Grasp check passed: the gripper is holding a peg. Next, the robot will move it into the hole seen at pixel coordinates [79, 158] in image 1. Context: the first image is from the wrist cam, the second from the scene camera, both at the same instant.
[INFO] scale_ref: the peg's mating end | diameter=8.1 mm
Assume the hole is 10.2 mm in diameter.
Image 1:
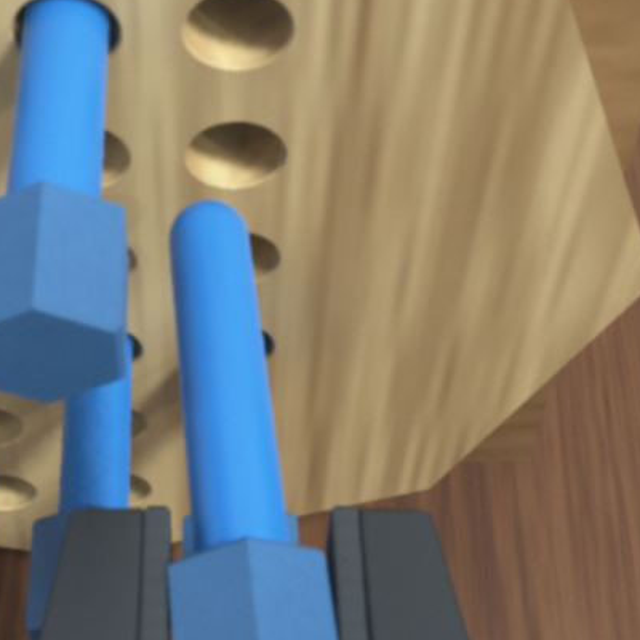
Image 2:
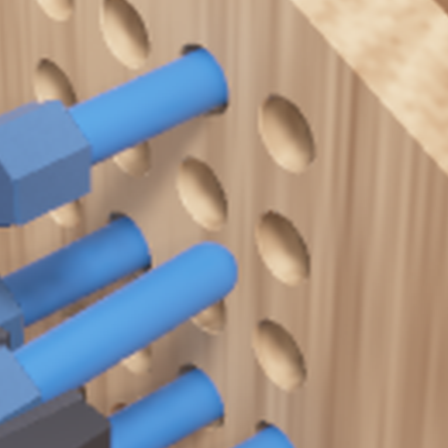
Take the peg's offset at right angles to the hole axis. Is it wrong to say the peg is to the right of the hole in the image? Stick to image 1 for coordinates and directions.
No

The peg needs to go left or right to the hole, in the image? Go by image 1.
Left

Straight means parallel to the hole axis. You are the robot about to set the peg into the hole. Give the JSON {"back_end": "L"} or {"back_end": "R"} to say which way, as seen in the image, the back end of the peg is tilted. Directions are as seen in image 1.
{"back_end": "R"}

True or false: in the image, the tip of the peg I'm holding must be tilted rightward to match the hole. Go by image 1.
True
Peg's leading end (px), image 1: [205, 208]
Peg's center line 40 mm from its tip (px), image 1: [247, 597]
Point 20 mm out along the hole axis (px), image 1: [69, 320]
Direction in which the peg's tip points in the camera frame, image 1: [-0.09, -0.71, 0.70]
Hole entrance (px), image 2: [201, 193]
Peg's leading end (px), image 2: [229, 259]
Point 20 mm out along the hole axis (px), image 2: [87, 250]
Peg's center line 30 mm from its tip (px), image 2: [59, 361]
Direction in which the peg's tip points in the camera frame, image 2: [0.73, -0.40, 0.56]
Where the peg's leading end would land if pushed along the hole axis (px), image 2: [265, 240]
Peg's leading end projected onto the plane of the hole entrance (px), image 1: [203, 160]

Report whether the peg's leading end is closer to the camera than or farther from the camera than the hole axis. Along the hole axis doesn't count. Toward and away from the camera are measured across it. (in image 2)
Closer

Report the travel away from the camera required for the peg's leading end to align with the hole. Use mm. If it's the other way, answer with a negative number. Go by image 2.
9
